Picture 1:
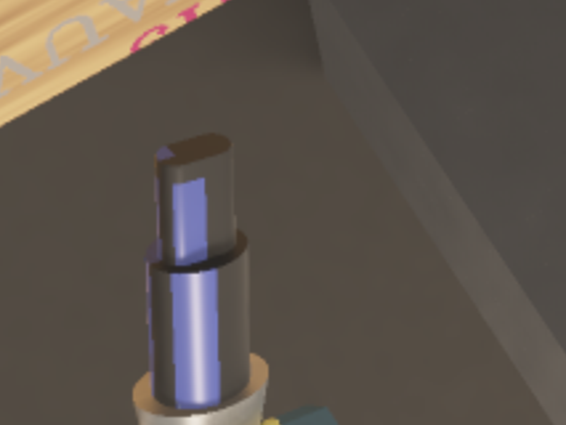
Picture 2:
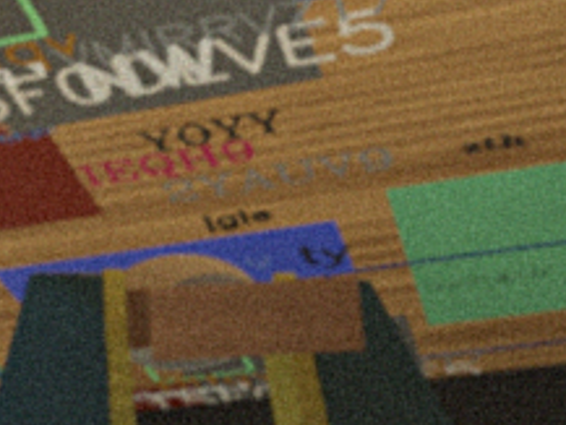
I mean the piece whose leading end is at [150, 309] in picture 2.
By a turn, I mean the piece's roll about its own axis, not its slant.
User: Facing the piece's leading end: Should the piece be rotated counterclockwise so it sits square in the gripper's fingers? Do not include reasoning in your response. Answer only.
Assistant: Yes
